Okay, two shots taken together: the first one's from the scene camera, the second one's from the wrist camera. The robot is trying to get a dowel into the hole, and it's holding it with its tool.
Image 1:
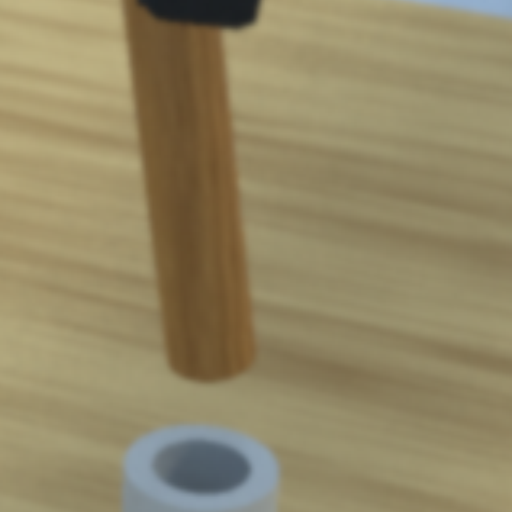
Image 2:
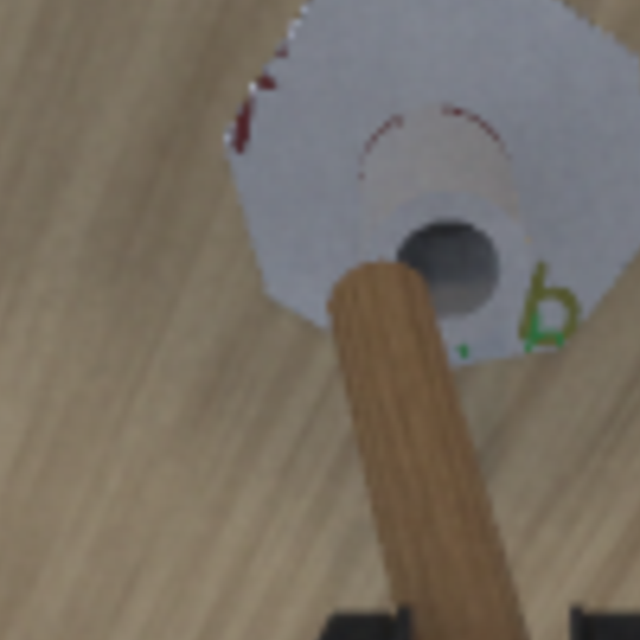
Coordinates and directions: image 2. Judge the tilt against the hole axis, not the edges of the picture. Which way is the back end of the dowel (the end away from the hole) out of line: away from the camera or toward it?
Away from the camera

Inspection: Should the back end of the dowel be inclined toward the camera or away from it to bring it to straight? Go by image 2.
The back end should be inclined 9° toward the camera.

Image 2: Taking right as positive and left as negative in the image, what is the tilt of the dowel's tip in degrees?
-6°

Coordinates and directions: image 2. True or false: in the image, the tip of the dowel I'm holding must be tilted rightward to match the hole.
True

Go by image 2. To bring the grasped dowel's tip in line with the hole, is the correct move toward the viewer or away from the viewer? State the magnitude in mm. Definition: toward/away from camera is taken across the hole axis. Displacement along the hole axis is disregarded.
2.2 mm away

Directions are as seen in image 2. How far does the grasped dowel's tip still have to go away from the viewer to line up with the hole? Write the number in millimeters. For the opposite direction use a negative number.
2.2
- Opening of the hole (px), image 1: [201, 466]
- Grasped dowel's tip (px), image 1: [211, 354]
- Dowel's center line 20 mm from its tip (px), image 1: [196, 227]
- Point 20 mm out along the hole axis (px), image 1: [209, 330]
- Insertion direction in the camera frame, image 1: [0.02, 0.89, 0.45]
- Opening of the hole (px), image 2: [447, 270]
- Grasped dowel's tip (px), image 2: [379, 304]
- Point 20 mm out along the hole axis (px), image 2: [458, 354]
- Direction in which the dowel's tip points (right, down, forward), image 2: [-0.23, -0.72, 0.66]
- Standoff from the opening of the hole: 11.6 mm
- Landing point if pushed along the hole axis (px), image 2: [376, 257]
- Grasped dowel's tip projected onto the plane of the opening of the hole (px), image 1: [206, 431]

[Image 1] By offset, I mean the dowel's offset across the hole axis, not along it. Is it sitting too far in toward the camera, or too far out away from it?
Too far out away from it

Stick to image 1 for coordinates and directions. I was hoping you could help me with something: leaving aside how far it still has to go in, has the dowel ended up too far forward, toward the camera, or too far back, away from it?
back
